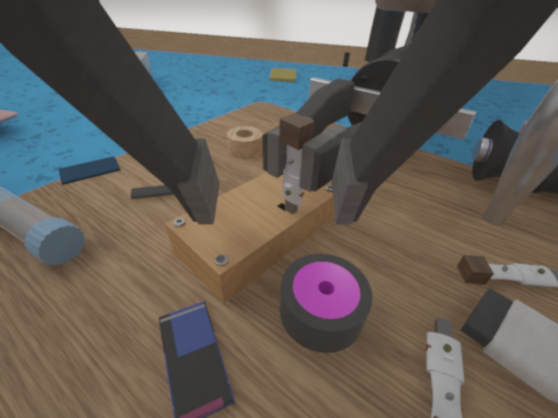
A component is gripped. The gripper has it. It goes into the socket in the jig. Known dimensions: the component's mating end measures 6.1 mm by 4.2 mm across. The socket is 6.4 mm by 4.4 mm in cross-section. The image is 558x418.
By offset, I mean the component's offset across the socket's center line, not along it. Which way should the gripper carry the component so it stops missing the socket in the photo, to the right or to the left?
It should carry it to the left.

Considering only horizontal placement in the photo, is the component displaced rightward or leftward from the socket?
It's displaced rightward.

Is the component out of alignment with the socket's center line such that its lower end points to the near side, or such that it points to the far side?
Far side

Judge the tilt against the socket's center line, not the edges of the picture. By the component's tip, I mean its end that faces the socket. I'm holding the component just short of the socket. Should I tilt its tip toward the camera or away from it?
Toward the camera.

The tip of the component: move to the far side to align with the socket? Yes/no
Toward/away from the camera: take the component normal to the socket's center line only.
Yes

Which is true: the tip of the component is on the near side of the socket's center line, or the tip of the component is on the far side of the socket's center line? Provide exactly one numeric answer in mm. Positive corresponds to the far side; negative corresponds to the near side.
-3.5

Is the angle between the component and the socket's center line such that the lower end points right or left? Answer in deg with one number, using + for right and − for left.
0.7

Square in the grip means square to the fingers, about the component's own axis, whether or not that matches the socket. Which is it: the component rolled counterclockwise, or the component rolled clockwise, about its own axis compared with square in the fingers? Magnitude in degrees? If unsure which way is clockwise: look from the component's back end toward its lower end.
Hard to tell from this view: probably between 27.0 deg clockwise and 9.0 deg counterclockwise. A closer look or another angle would help.

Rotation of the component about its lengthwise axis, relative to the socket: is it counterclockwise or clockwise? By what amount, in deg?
Can't tell exactly from this view: probably between 28.0 deg clockwise and 8.0 deg counterclockwise. A closer look or another angle would help.
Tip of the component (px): [291, 210]
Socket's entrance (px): [283, 206]
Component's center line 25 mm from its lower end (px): [293, 174]
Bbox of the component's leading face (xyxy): [284, 206, 297, 215]
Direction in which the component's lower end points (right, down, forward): [-0.03, 0.76, 0.65]

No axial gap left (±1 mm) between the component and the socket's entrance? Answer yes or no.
Yes
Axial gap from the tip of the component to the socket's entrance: 0.3 mm
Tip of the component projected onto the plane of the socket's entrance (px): [291, 211]
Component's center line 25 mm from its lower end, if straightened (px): [294, 173]
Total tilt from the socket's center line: 2.1 deg
